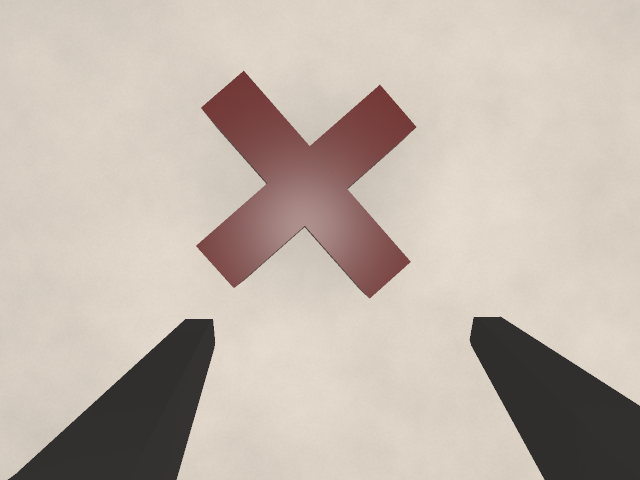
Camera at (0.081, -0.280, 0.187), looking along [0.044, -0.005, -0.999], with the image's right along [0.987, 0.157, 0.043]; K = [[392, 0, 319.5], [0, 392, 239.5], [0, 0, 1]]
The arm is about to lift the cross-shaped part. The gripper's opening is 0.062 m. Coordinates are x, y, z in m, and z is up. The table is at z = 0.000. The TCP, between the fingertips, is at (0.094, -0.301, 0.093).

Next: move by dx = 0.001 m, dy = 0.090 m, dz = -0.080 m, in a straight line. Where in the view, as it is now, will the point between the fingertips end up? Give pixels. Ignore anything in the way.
(359, 86)

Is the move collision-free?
No.
